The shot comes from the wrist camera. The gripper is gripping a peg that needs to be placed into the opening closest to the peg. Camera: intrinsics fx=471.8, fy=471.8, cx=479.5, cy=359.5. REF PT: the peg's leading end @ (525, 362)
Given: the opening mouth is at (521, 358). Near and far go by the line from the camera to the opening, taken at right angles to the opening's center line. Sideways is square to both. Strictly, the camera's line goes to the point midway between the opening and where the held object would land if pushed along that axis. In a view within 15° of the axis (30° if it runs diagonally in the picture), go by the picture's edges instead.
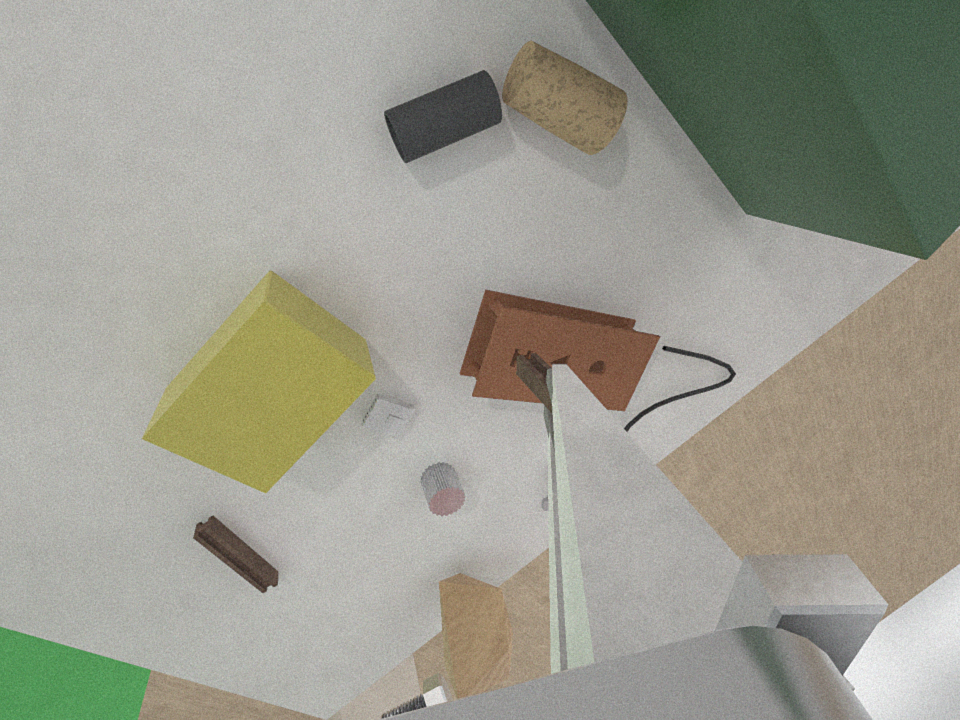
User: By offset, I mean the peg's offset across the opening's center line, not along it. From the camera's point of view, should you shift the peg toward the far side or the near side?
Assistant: The far side
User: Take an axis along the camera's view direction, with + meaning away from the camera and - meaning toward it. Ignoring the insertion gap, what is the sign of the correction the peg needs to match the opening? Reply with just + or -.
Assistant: +
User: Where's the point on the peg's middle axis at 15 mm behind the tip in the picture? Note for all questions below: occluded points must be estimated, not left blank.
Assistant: (542, 380)
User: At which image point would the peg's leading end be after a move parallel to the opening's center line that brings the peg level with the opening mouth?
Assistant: (514, 350)
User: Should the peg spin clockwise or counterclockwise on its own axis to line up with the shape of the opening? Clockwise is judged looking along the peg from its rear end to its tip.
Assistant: Clockwise
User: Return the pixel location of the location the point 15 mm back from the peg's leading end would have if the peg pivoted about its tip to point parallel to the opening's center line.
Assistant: (540, 380)
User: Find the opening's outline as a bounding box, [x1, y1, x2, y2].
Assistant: [509, 348, 533, 368]
